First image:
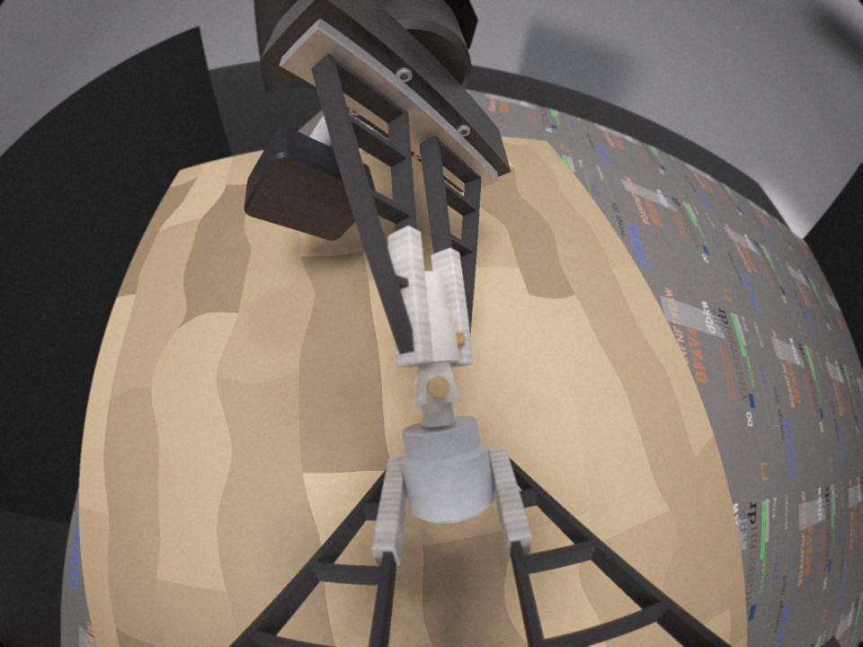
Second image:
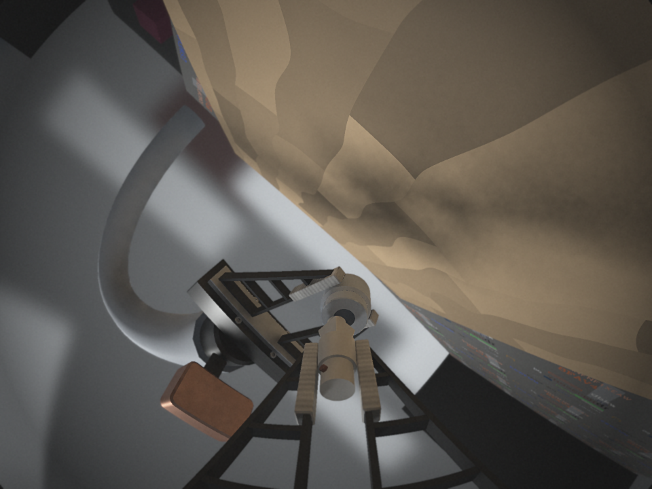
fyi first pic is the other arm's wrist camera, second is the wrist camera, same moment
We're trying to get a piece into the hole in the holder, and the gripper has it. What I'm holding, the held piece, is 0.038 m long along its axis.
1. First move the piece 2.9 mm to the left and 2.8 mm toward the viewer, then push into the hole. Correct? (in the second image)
Not yet. That move goes the wrong way. Tilt the piece's tail end 6° to the left, pivoting on its tip. Move the piece 2.9 mm to the right and 2.8 mm toward the viewer. Then push it straight in.
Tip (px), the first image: [438, 425]
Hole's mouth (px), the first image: [439, 424]
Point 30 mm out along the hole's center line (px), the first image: [419, 311]
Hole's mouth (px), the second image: [344, 318]
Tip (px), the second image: [336, 323]
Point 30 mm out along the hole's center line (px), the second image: [337, 366]
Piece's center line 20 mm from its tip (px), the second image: [336, 353]
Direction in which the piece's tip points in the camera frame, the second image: [0.03, -0.26, 0.96]
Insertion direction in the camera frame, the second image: [0.14, -0.26, 0.95]
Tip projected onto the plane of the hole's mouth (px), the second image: [336, 322]
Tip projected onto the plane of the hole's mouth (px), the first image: [438, 427]
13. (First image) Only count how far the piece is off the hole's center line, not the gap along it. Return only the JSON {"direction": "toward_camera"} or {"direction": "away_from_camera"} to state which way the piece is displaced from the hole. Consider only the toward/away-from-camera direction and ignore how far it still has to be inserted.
{"direction": "toward_camera"}
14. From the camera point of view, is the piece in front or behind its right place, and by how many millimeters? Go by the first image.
In front, 4.0 mm
